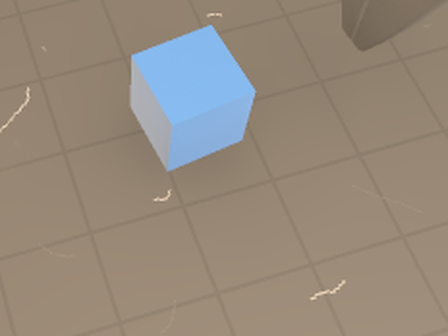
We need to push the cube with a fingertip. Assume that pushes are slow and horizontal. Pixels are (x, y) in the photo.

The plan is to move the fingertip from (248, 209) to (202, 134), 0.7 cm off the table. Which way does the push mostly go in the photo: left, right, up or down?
up

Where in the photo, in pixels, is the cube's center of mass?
(188, 99)

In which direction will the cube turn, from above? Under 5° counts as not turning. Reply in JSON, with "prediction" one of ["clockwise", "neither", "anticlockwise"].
{"prediction": "neither"}
